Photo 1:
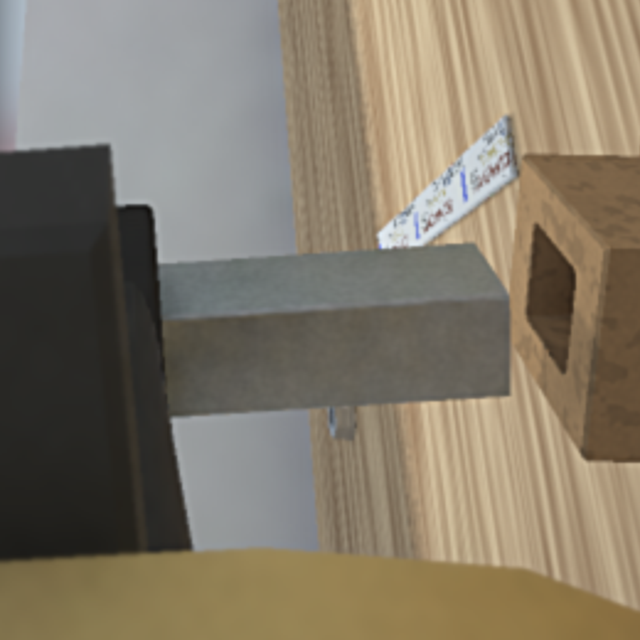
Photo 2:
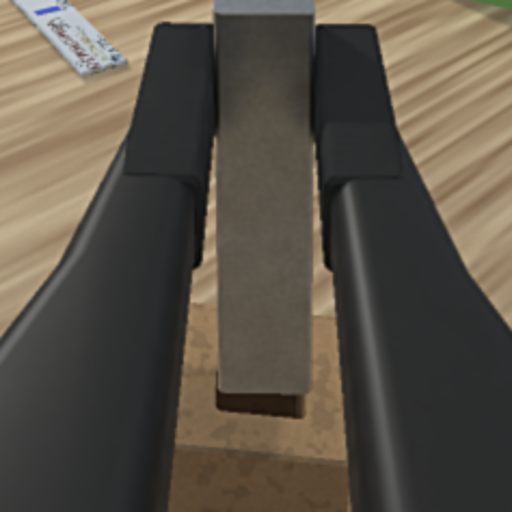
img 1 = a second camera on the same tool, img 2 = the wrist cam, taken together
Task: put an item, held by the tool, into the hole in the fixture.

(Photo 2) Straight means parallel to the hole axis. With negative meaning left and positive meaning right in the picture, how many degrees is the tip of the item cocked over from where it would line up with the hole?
5.6°
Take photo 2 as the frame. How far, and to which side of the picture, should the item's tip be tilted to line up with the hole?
5.6° to the left
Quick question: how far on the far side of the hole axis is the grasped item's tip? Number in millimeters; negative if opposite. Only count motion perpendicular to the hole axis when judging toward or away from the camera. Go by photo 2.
-4
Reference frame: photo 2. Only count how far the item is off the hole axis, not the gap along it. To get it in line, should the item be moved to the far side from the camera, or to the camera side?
To the far side from the camera, 4 mm.
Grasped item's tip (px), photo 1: x=491, y=316
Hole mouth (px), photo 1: x=549, y=295
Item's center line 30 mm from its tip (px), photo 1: x=199, y=335
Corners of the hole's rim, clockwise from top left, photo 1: x=534, y=220, x=576, y=272, x=565, y=377, x=524, y=316
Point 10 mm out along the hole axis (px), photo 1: x=454, y=293
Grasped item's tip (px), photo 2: x=265, y=353
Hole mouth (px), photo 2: x=261, y=374
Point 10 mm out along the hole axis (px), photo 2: x=268, y=310
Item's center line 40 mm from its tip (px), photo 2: x=264, y=68
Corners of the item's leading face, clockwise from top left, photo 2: x=222, y=317, x=308, y=318, x=311, y=394, x=218, y=392
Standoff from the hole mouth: 7 mm
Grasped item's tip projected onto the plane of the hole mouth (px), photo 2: x=259, y=402
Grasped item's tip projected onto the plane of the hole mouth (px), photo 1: x=564, y=318
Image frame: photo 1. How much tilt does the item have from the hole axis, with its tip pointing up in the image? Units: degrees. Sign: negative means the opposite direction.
+5.0
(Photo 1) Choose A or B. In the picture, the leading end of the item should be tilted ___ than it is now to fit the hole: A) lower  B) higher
A
